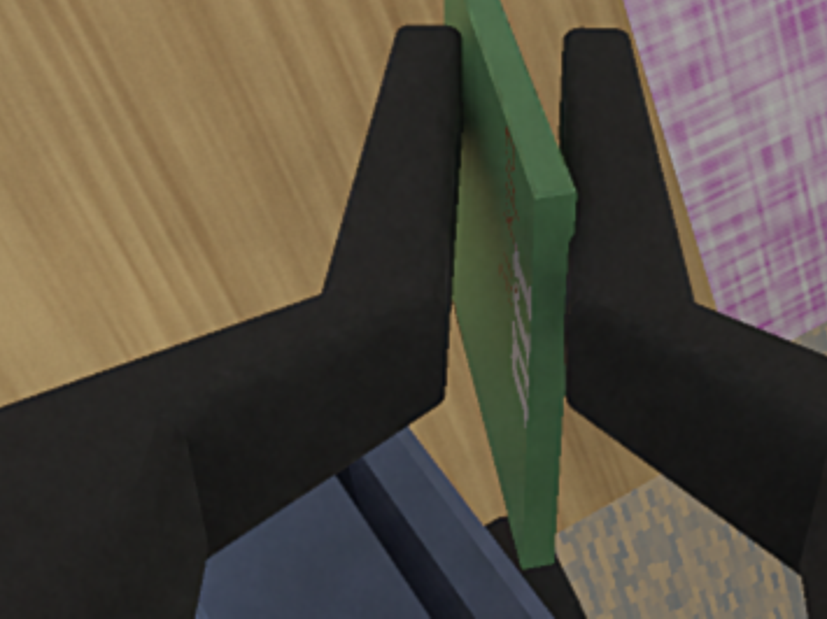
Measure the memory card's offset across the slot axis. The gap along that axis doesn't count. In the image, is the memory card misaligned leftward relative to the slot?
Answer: No

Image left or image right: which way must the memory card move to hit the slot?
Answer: Image left

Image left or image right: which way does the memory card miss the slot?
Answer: Image right

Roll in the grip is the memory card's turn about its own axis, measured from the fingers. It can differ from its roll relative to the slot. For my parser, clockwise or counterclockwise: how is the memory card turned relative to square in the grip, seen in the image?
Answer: counterclockwise

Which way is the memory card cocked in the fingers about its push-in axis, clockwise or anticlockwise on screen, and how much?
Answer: anticlockwise, 13.8°

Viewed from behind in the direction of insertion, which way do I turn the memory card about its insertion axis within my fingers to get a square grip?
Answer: Clockwise

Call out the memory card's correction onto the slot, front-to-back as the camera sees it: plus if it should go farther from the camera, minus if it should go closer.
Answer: -3.3 mm

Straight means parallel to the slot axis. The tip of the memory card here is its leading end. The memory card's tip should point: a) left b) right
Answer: b

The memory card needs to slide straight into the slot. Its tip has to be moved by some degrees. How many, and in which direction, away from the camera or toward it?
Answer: 3.5 degrees, toward the camera.

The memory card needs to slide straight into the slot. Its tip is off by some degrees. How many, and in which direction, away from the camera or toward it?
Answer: 3.5 degrees, away from the camera.

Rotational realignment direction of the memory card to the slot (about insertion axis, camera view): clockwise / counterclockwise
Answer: counterclockwise
